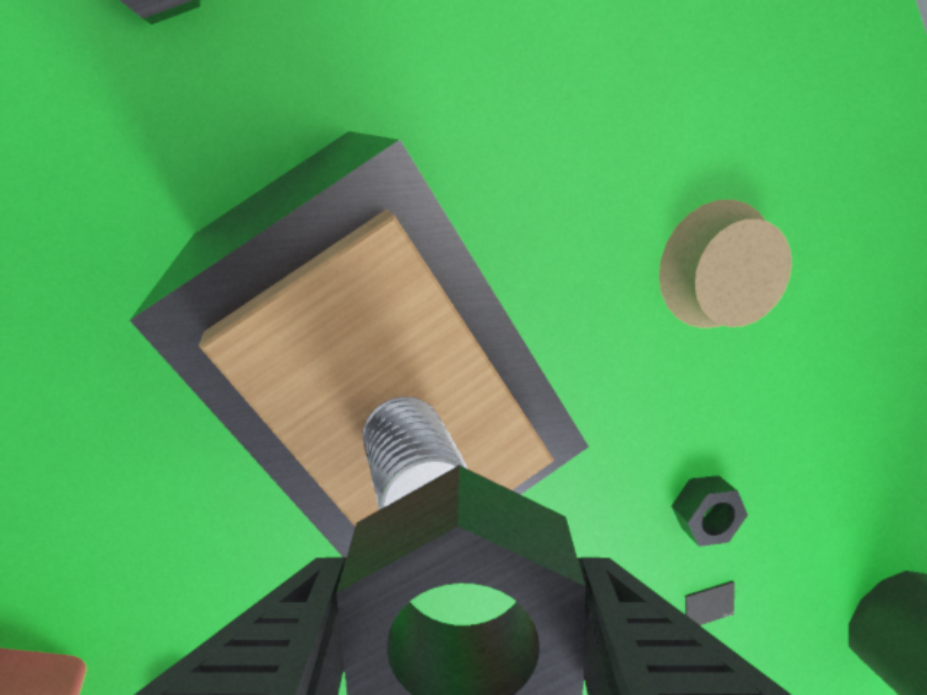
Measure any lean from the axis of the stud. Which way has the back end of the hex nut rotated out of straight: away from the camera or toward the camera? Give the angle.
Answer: Toward the camera, 6.3°

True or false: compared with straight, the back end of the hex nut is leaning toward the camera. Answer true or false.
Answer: true

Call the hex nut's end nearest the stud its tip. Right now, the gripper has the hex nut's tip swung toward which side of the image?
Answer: Right

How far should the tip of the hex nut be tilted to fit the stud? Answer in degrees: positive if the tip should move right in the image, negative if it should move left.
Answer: -13.3°

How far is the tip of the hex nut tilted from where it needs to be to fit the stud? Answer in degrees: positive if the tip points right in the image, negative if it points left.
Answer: +13.3°

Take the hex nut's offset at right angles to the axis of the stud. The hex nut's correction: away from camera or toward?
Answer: Away from the camera.

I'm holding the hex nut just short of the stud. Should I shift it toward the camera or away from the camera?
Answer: I should shift it away from the camera.
